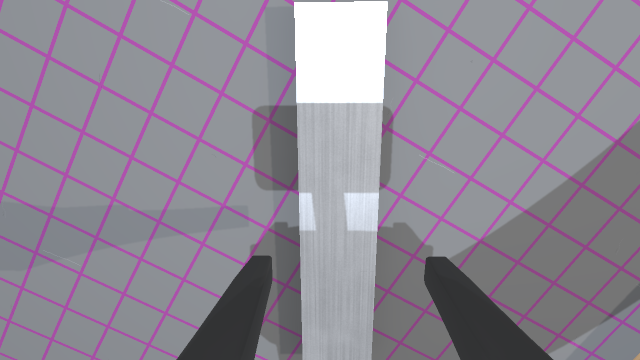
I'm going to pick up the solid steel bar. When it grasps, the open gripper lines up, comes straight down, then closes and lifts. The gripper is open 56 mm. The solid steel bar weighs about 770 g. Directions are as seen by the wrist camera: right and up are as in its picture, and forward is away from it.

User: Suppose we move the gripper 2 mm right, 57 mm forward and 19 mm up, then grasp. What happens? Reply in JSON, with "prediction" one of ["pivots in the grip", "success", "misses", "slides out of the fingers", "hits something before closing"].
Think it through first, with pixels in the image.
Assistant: Open fingertips: [290, 204] and [396, 204]
Their height above the table: 7 mm
Way in: clear.
The fingers overlap it by 5 mm from their tips.
Width at the pads: 40 mm
Once gripped, the pads press on it head-on.
Weight: about 770 g
Center of mass: [338, 207], 2 mm horizontally from the middle of where it's gripped
The pads can hold that.
Answer: {"prediction": "success"}

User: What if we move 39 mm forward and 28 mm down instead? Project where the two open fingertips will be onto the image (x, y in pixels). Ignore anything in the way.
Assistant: [283, 306] and [400, 307]

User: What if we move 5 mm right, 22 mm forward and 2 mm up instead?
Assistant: [290, 250] and [421, 251]

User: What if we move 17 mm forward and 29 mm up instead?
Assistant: [277, 188] and [412, 189]

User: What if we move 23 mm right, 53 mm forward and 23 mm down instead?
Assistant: [331, 288] and [440, 288]

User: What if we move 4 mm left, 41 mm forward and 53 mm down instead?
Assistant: [275, 357] and [392, 358]

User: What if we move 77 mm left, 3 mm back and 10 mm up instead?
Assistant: [55, 241] and [211, 242]

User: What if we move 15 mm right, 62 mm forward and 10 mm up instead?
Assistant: [314, 221] and [418, 221]
